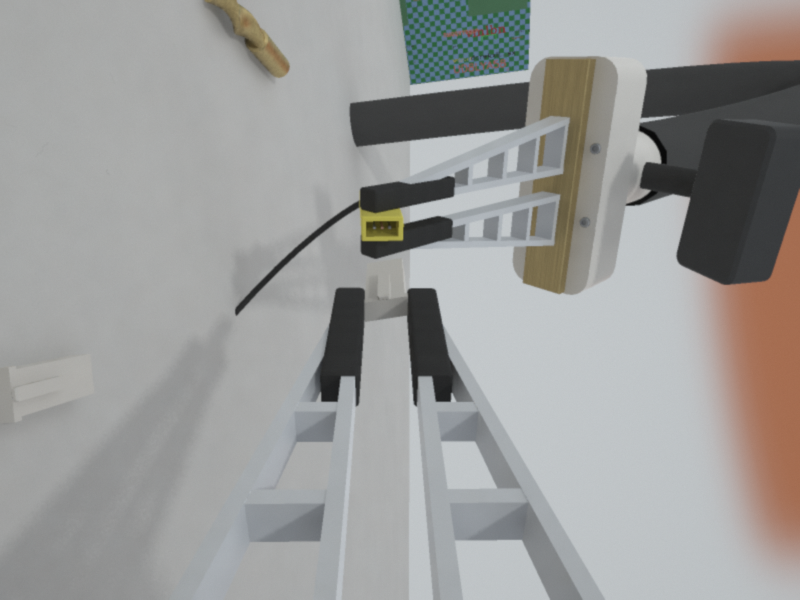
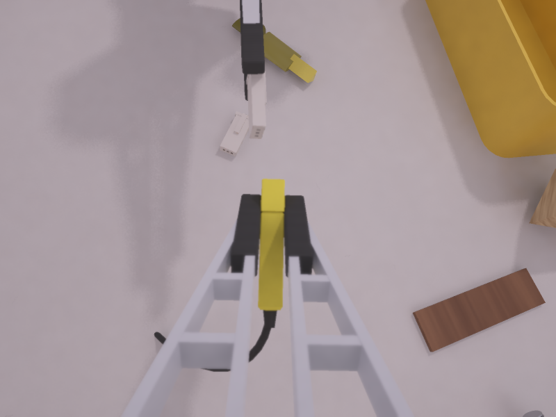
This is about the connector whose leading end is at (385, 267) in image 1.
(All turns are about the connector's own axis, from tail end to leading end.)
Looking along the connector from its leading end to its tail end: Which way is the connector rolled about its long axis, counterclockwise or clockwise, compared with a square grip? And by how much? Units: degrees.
Clockwise, 10°
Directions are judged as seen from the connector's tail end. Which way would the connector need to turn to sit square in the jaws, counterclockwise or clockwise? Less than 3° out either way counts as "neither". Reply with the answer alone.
Clockwise
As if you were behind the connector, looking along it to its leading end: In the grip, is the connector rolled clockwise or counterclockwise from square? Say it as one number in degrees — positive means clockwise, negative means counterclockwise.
-10
